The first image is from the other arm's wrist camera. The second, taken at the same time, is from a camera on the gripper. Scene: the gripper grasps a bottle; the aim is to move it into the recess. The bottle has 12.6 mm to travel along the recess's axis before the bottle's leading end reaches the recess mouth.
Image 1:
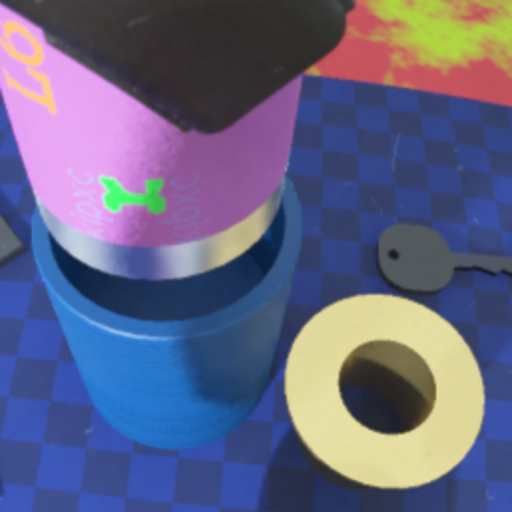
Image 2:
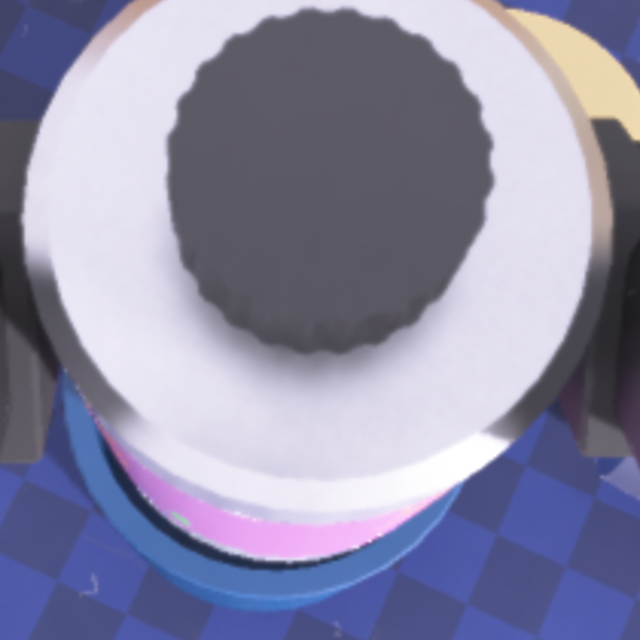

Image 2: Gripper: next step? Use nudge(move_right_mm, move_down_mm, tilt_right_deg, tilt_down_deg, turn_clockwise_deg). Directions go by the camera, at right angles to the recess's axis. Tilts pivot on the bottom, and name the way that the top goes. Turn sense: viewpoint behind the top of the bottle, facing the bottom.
nudge(-0.9, -1.0, 0, 0, 0)
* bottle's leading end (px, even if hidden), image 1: [160, 180]
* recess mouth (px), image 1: [166, 215]
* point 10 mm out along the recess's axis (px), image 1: [164, 184]
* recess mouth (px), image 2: [274, 383]
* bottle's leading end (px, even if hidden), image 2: [285, 375]
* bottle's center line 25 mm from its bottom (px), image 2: [293, 337]
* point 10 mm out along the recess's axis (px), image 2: [276, 370]
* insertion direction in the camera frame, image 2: [-0.03, 0.24, 0.97]
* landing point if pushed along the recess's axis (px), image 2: [281, 390]
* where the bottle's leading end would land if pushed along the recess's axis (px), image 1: [162, 220]

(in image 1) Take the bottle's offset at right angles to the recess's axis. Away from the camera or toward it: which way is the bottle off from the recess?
toward
